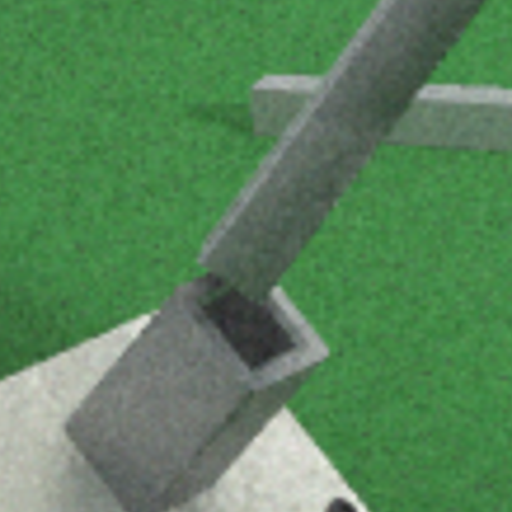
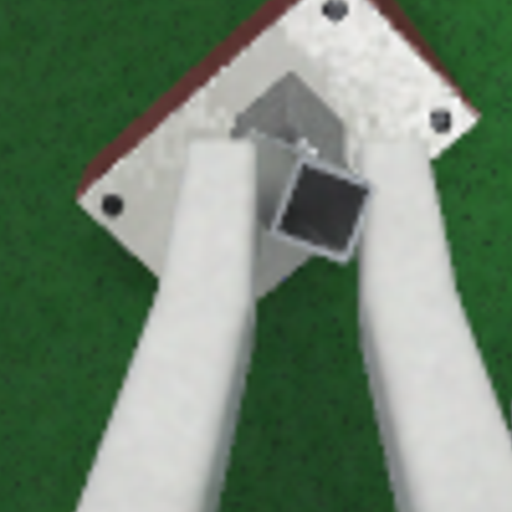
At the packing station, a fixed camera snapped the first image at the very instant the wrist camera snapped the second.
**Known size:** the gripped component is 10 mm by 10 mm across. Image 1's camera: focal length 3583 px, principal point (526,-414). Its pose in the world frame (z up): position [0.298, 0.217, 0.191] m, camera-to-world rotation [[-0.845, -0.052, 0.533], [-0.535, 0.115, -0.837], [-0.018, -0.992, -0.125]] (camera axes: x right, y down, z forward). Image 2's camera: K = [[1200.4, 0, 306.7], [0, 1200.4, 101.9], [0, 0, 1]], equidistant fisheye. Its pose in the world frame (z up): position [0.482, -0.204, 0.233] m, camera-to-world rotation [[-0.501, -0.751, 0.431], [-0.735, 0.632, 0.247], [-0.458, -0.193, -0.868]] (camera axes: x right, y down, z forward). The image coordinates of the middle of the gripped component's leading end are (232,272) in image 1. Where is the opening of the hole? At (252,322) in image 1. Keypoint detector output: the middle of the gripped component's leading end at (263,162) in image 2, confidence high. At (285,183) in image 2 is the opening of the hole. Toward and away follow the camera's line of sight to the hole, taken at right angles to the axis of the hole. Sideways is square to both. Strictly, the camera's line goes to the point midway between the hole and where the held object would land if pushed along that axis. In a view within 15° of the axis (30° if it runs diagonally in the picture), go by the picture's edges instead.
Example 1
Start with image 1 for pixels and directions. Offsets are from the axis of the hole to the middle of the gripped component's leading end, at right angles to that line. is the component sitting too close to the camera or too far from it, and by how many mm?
too far from the camera, 2.3 mm
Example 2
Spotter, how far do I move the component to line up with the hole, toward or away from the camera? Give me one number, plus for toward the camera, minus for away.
+2.3 mm
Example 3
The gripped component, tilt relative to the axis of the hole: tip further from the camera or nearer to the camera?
Nearer
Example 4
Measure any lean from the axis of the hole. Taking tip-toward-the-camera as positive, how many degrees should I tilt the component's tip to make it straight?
-20.9 degrees
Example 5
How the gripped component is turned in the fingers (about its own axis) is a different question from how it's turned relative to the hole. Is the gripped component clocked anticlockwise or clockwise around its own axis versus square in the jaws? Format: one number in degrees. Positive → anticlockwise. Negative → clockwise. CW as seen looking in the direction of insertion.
-21.4
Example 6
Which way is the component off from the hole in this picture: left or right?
left
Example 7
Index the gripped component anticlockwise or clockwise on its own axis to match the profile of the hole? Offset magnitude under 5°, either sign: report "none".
Clockwise
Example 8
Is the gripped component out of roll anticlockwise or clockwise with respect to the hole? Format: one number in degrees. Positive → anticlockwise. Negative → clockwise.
24.6
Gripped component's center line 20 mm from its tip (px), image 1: (323,150)
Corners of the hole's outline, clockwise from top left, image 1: (203,302), (252,279), (302,341), (253,365)
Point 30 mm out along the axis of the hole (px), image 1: (378,175)
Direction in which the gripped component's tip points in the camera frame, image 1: [-0.59, 0.80, 0.10]
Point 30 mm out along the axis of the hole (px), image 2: (282,262)
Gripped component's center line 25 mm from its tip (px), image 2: (277,173)
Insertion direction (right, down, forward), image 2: [0.00, -0.36, 0.93]
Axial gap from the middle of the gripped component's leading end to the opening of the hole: 2.0 mm
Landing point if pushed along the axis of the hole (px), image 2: (263,158)
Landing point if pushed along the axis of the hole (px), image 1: (224,282)
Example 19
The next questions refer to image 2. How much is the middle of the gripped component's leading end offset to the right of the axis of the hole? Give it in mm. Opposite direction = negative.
-4.3
